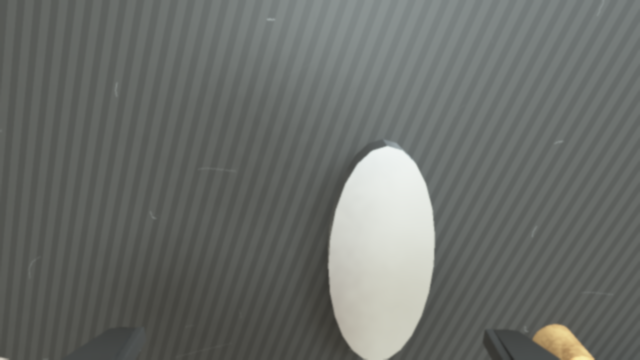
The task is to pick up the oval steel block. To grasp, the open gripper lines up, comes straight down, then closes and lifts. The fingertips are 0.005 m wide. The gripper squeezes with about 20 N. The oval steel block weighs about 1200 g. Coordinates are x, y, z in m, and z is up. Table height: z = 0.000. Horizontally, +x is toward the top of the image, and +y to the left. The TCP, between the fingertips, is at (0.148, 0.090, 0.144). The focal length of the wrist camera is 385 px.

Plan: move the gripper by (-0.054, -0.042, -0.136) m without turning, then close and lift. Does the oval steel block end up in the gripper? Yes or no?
Yes
